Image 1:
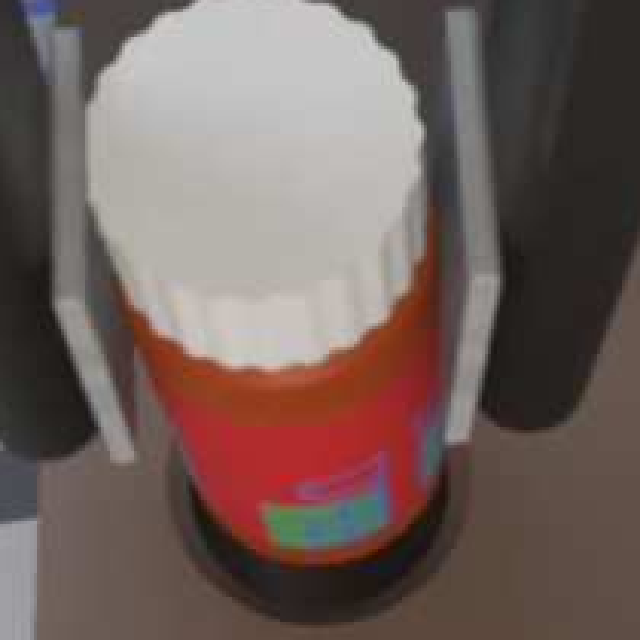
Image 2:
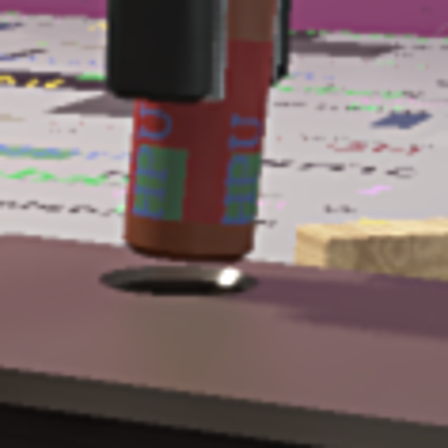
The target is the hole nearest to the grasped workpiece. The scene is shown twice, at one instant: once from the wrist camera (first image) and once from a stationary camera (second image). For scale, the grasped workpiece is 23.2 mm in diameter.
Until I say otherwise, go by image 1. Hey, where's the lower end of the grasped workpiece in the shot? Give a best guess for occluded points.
[318, 446]
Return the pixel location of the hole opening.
[319, 475]
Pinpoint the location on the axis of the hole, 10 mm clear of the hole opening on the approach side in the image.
[318, 444]
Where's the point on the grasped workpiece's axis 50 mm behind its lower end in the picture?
[266, 214]
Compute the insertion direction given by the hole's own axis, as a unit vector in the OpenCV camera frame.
[-0.04, 0.29, 0.96]
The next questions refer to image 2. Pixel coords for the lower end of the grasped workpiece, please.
[187, 255]
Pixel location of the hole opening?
[179, 280]
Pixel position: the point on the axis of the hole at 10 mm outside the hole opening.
[181, 224]
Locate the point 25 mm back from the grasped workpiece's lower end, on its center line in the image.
[200, 113]
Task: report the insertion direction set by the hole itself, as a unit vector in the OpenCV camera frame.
[-0.04, 1.00, 0.06]
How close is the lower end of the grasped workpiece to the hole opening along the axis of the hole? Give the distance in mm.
4.7 mm
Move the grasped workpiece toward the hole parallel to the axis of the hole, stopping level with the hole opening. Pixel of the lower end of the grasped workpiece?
[186, 281]
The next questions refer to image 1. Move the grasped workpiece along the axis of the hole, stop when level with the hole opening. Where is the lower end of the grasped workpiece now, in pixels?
[319, 461]
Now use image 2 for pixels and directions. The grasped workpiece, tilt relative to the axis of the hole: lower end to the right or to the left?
Left
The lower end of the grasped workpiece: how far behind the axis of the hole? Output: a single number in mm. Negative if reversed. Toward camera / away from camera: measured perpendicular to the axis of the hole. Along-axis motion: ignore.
-0.6
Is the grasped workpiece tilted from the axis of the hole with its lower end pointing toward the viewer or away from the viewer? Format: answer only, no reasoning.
Toward
